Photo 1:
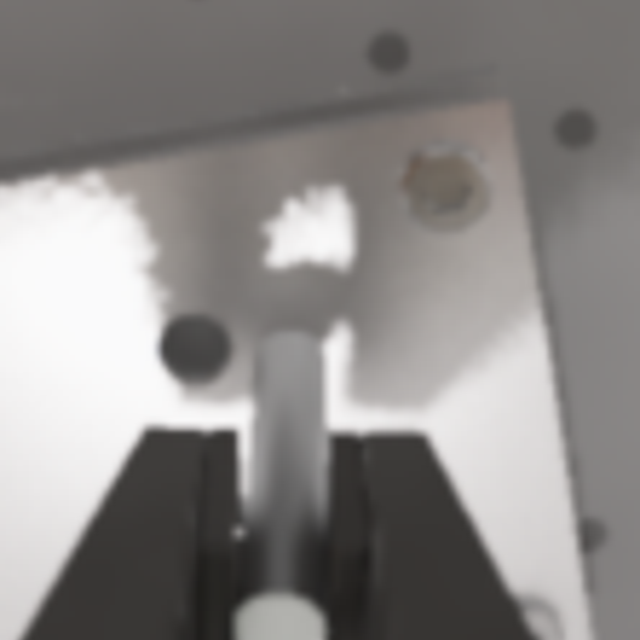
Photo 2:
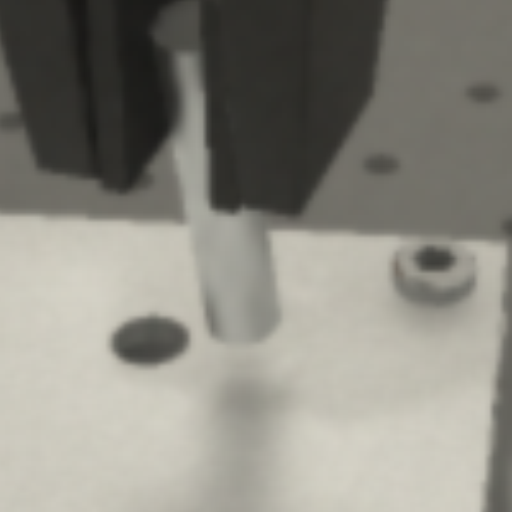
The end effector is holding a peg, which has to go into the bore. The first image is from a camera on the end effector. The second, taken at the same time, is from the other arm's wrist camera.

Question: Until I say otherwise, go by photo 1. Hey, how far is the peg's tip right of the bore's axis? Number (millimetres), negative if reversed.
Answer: 7.4

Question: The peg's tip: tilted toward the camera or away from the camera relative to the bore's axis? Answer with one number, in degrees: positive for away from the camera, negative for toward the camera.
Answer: -11

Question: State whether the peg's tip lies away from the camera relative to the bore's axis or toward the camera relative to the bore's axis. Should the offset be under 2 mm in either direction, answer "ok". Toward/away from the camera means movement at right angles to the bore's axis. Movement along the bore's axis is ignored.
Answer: ok

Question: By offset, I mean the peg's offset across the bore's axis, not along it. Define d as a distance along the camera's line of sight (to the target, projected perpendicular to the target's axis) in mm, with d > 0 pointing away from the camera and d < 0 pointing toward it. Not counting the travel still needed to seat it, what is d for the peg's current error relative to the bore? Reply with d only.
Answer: -1.1
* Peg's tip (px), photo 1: (291, 362)
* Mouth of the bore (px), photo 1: (193, 350)
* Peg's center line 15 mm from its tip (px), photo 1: (285, 489)
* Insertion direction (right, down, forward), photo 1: [-0.05, -0.27, 0.96]
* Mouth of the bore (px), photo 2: (150, 340)
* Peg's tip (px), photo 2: (244, 317)
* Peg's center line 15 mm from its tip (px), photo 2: (219, 175)
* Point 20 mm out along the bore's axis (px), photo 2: (135, 119)
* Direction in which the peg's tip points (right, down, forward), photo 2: [0.04, 0.74, 0.67]
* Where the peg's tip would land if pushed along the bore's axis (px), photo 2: (245, 353)
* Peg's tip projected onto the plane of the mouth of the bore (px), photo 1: (291, 344)

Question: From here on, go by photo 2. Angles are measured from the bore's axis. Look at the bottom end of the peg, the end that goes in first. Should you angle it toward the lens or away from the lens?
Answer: toward

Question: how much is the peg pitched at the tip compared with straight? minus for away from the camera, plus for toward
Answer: -10°
